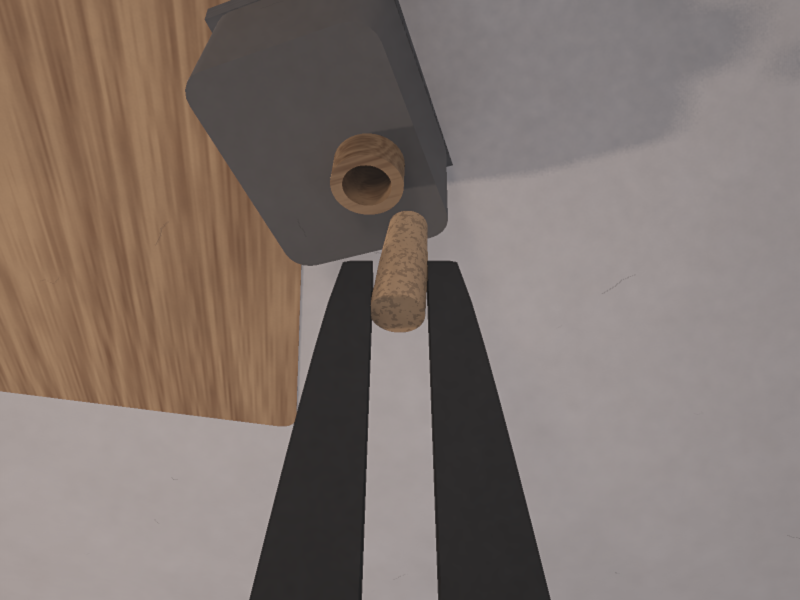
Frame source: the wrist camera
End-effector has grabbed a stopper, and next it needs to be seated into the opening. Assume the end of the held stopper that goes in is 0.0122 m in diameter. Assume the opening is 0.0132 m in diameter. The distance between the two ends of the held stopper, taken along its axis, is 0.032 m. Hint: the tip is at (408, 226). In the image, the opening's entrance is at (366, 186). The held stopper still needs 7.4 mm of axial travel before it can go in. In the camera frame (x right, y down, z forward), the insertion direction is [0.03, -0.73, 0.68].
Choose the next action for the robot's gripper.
Tilt the stopper's back end 3.4° right, pivoting on its tip. Shift the stopper 11.7 mm left and 6.4 mm closer to the camera. Then slide it straight in.
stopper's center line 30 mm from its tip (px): (397, 307)
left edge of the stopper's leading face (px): (389, 223)
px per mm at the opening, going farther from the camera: 3.1
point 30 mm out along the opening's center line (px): (358, 264)
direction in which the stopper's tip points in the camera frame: [0.09, -0.71, 0.70]
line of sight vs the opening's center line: 37.3°
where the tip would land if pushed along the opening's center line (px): (409, 208)
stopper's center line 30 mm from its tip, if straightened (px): (405, 310)
